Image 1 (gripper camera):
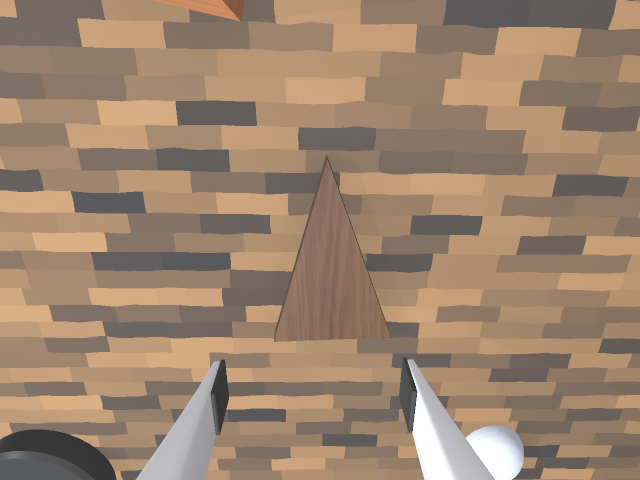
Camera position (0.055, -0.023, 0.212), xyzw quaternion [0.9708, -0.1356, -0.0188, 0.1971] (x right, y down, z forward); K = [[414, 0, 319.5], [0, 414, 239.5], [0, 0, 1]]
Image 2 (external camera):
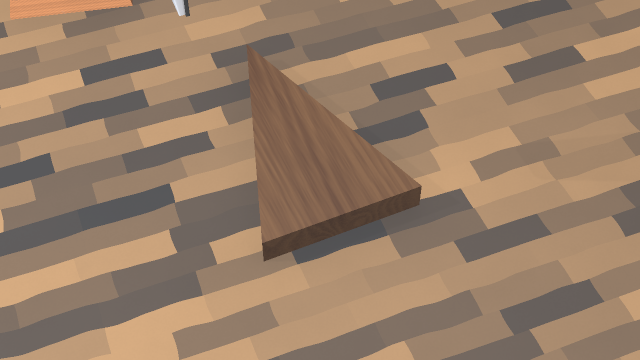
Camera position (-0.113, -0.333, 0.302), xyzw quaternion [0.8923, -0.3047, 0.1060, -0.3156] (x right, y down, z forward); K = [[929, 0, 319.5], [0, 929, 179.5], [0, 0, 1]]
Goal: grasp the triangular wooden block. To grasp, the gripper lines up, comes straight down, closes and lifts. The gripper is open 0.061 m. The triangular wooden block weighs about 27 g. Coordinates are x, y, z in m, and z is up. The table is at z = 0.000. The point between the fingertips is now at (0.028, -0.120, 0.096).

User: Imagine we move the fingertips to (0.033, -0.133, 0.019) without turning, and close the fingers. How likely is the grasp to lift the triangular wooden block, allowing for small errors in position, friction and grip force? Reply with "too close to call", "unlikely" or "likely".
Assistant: unlikely

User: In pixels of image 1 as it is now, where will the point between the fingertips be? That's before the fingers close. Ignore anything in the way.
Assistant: (330, 293)

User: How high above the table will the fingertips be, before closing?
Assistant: 0.019 m
